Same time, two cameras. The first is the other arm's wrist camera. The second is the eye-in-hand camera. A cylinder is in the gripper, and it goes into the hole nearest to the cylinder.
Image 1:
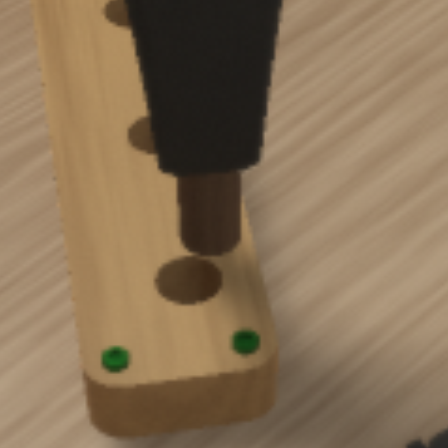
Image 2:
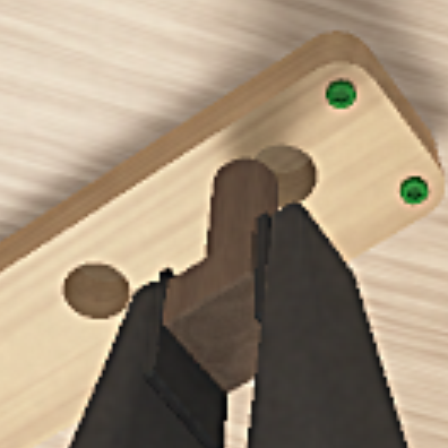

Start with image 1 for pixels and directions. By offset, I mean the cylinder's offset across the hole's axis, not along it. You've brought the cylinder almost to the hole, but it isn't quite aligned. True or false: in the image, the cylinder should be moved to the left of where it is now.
True
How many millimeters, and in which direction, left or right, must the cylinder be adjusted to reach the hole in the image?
4.0 mm, left
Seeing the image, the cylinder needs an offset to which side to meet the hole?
The left
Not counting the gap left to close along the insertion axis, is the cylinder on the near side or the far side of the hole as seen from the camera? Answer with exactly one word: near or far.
far
